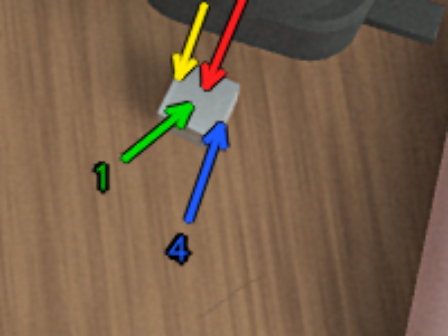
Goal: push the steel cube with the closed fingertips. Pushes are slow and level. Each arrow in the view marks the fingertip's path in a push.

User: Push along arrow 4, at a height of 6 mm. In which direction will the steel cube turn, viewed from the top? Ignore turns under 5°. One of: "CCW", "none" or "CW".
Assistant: CCW
